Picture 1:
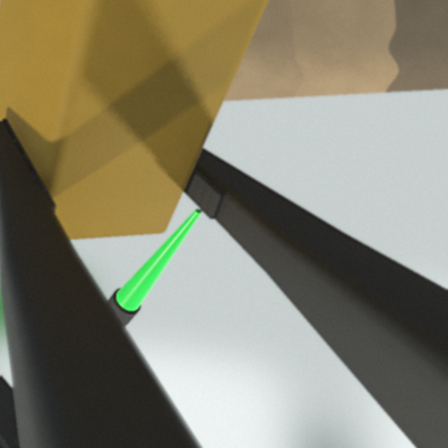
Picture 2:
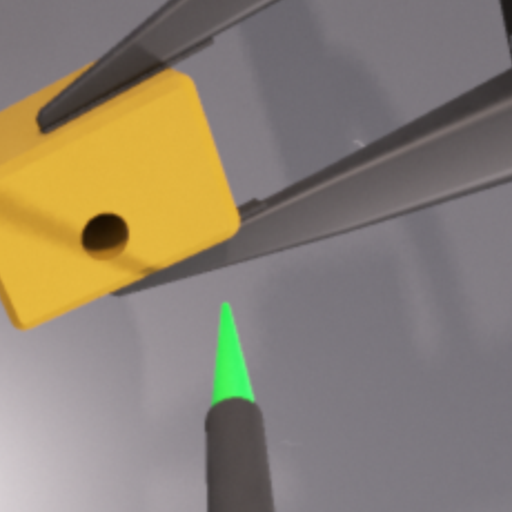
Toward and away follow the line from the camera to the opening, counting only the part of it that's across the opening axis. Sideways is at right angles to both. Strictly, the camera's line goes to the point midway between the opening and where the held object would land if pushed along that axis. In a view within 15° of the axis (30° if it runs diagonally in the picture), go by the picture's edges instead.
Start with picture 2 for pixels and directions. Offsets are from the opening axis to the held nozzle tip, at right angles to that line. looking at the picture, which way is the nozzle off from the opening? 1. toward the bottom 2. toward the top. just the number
1

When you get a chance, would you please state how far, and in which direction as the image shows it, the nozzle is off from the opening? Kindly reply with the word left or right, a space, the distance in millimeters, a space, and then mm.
right 24.3 mm

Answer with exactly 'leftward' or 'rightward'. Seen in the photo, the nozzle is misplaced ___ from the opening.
rightward

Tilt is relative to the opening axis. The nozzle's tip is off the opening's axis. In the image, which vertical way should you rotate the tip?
Down

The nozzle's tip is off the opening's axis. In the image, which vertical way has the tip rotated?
Up

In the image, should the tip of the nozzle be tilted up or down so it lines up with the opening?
down

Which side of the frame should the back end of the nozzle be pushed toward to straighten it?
Right

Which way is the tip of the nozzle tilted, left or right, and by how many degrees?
Right, 9 degrees
